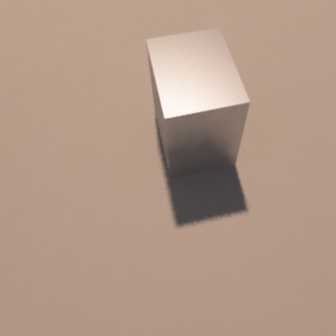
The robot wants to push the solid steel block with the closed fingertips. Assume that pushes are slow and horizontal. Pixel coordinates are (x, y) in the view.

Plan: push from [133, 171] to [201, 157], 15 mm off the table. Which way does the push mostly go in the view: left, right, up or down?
right

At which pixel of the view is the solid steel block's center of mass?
[193, 106]

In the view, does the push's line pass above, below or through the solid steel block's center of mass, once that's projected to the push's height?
Below it

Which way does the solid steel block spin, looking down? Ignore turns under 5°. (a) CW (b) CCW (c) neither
b
